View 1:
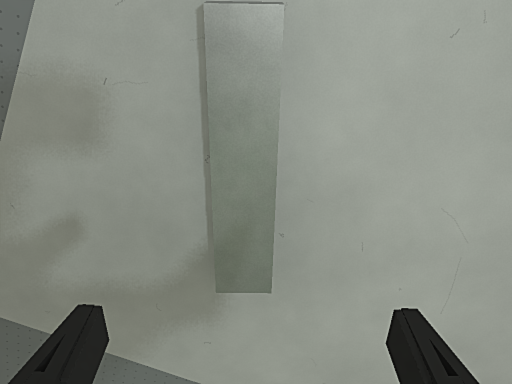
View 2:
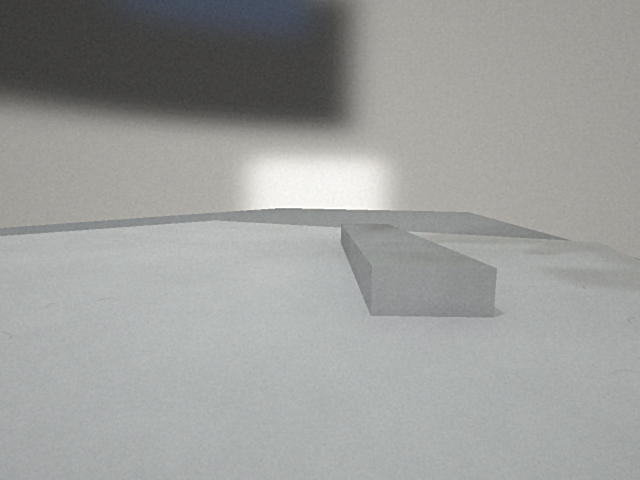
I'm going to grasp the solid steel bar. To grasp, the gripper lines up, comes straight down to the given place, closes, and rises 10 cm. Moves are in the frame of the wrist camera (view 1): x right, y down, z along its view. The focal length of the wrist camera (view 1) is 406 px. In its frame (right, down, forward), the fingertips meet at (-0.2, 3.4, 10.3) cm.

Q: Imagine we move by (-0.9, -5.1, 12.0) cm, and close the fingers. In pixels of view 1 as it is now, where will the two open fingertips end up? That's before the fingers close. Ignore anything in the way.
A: (171, 159) and (301, 162)

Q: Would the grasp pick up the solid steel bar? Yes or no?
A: Yes

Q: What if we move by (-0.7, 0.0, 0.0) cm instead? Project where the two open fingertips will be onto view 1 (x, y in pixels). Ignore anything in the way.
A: (77, 322) and (360, 325)

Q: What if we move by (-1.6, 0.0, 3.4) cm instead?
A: (96, 289) and (308, 292)

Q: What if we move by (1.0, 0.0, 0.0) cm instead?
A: (145, 322) and (427, 325)
